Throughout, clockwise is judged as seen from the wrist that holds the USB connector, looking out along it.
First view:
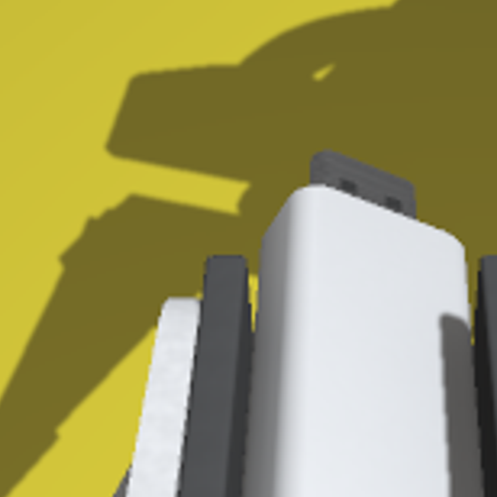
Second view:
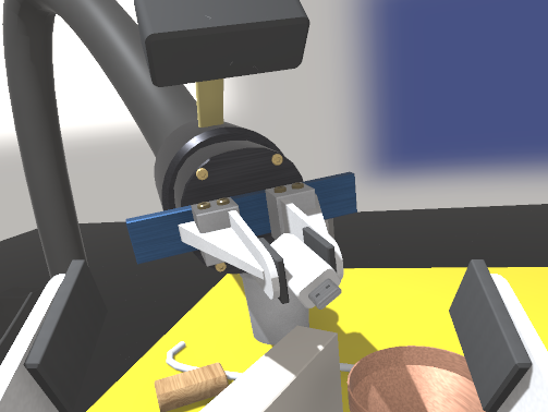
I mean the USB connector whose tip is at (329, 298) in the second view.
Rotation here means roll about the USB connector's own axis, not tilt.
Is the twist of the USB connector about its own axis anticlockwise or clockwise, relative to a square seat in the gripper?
clockwise
